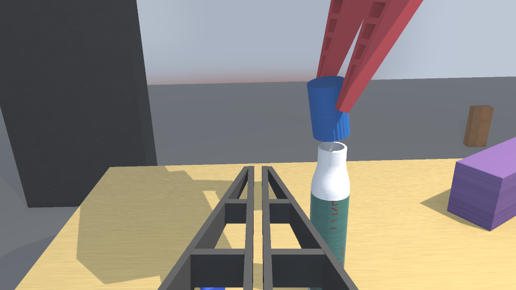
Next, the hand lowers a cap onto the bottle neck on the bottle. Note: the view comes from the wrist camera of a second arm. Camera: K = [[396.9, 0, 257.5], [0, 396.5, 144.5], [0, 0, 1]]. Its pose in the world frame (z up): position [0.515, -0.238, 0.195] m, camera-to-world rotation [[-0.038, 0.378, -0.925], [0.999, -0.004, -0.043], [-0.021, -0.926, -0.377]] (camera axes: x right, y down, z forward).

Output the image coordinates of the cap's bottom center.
[331, 133]
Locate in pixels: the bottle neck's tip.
[332, 146]
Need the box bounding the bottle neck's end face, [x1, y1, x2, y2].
[318, 141, 346, 152]
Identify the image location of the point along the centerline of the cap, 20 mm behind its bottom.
[328, 101]
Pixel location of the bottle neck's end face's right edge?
[347, 147]
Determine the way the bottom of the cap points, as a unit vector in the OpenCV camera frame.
[0.17, 0.89, 0.43]
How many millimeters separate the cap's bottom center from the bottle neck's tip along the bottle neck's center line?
8.0 mm
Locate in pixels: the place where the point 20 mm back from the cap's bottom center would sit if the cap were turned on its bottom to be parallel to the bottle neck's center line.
[333, 100]
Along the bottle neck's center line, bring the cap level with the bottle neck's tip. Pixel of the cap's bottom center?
[330, 146]
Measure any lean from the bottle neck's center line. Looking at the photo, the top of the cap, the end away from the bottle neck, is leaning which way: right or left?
left
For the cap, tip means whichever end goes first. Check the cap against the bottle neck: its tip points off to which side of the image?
Right
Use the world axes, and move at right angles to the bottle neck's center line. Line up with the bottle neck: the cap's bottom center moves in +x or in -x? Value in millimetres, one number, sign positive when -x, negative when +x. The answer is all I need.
0.0
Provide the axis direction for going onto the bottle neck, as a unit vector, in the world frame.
[0.00, 0.00, -1.00]
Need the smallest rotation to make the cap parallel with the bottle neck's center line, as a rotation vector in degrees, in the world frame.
[-8, -4, 0]
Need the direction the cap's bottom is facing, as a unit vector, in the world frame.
[-0.07, 0.15, -0.99]
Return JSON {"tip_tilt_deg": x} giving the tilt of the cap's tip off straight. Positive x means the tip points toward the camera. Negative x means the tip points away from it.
{"tip_tilt_deg": -5}
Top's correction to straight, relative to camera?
5° away from the camera.
